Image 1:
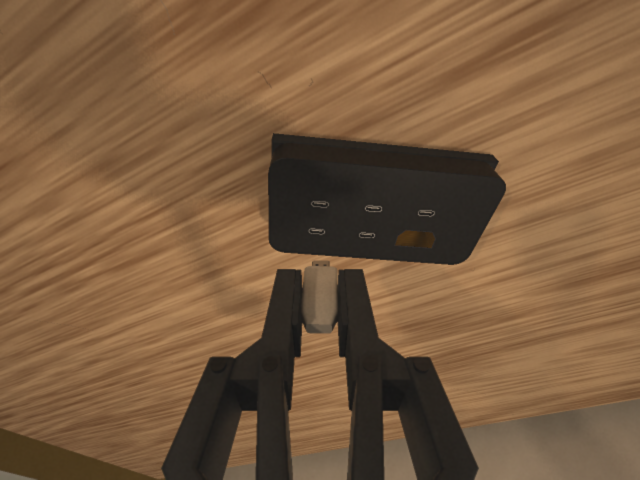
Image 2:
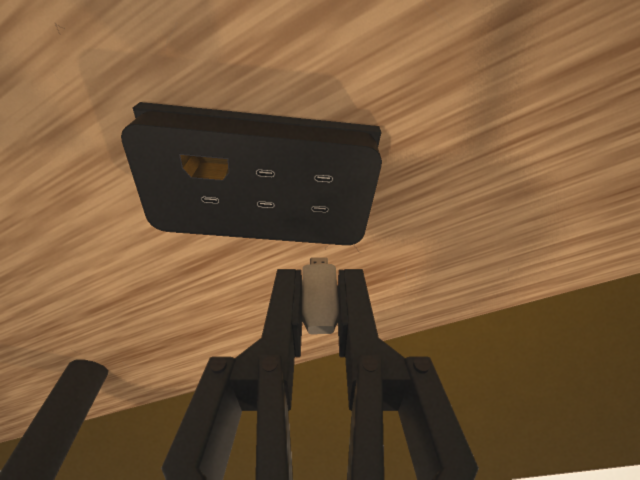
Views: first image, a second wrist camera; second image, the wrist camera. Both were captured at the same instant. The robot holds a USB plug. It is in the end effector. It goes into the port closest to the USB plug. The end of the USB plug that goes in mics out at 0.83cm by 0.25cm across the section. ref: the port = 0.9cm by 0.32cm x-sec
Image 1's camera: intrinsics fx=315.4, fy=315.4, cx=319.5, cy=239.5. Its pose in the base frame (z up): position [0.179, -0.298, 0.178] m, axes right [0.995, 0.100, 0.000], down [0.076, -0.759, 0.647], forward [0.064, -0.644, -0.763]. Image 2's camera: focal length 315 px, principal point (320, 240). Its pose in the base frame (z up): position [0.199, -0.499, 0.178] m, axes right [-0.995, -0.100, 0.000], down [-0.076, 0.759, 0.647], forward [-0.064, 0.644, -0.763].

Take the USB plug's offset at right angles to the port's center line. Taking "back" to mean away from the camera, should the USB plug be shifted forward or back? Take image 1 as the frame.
forward

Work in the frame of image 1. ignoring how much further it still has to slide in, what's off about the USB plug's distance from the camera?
it's too far

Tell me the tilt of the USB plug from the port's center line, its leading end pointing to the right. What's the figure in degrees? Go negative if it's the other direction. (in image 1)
1

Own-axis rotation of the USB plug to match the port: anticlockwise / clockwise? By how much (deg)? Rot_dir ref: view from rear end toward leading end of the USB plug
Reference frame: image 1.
6° clockwise

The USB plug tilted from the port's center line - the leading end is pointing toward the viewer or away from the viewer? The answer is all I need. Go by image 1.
Away

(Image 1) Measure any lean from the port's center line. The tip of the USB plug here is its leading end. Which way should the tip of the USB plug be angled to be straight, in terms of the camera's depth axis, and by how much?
Toward the camera, 2°
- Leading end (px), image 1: (321, 262)
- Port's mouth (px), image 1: (320, 204)
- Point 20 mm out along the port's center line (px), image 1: (320, 226)
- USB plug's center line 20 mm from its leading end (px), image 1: (320, 294)
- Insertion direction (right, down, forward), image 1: [0.00, -0.65, 0.76]
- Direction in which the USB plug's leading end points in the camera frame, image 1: [0.02, -0.62, 0.79]
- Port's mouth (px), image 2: (319, 209)
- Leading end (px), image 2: (318, 258)
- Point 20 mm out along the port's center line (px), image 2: (319, 231)
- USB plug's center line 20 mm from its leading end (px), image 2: (319, 293)
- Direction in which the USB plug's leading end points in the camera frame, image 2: [-0.02, -0.68, 0.74]
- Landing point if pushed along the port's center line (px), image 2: (318, 205)
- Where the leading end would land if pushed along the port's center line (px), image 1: (320, 208)
